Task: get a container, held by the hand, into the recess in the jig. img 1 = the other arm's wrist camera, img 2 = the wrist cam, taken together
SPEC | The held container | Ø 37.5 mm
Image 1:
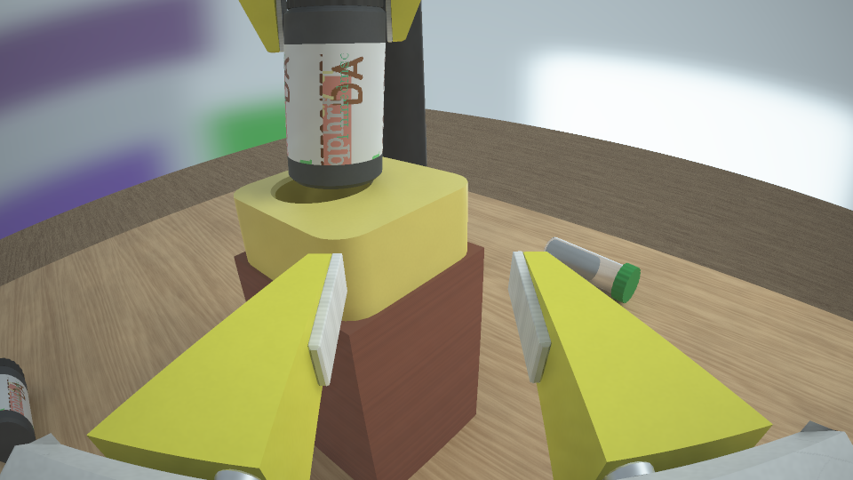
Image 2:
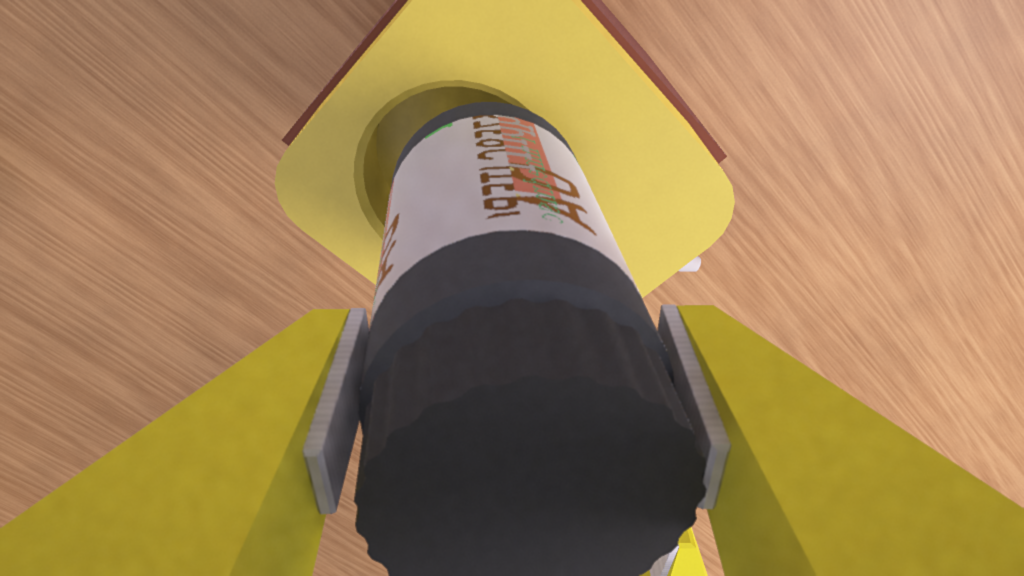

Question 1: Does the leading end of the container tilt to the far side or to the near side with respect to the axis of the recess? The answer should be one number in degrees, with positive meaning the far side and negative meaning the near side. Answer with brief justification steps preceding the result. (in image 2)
If it were straight, the container would be seen about 25° from end-on
It's seen about 25° from end-on
Its tail end leans 25 - 25 = 0°
=> 0
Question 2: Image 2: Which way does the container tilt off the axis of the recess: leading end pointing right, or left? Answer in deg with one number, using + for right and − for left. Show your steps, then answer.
Leading end at [486, 191]
50 mm back along its center line: [509, 344]
If it were straight, that would be at [479, 346]
The difference has a component of 29.3 px right
At about 7.33 px/mm, that's 29.3 / 7.33 = 4.0 mm
Its tail end leans asin(4.0 / 50) = 5° that way, so its leading end points left
=> -5
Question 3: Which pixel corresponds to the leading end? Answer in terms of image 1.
[335, 174]
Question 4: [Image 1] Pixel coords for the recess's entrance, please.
[321, 183]
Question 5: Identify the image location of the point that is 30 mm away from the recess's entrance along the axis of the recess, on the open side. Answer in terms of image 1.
[313, 110]
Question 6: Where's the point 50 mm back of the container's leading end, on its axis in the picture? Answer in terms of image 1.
[334, 48]
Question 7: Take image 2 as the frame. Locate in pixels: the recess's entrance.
[457, 184]
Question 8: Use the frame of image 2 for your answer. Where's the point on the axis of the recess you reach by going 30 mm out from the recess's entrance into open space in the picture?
[447, 258]
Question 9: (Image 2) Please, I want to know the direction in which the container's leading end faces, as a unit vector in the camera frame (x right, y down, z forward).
[-0.09, -0.54, 0.84]
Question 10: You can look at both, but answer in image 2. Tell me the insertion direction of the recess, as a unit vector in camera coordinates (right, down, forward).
[-0.01, -0.54, 0.84]
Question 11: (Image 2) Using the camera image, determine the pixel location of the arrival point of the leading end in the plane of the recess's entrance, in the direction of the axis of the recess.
[487, 184]
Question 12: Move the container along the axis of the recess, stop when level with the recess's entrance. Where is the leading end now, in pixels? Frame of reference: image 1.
[336, 182]
